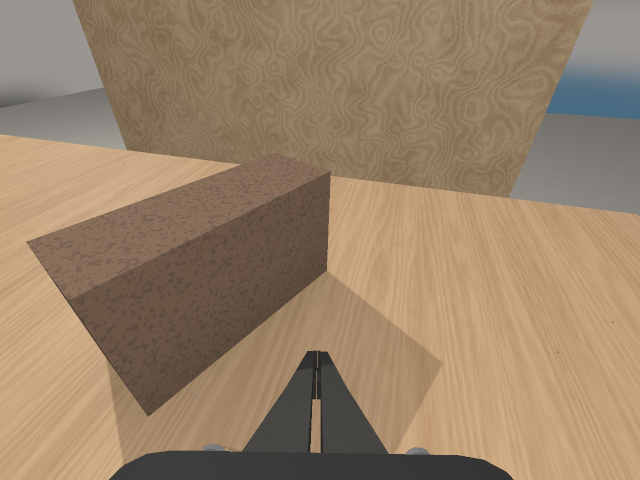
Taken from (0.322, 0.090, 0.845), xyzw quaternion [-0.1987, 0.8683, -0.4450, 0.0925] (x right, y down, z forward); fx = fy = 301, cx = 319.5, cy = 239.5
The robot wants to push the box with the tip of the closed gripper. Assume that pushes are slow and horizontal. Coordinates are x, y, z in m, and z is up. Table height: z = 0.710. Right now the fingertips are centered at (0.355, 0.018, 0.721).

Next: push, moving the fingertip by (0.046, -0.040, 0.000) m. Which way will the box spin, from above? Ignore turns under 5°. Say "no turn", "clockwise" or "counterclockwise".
counterclockwise

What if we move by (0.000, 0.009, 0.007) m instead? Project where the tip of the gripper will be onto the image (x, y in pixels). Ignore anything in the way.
(307, 366)

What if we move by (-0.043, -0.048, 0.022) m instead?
(442, 285)

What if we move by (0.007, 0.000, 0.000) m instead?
(302, 352)

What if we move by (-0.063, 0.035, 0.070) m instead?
(581, 439)

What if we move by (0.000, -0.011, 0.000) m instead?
(326, 340)

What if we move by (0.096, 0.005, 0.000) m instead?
(155, 296)

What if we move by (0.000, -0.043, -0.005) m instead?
(349, 301)
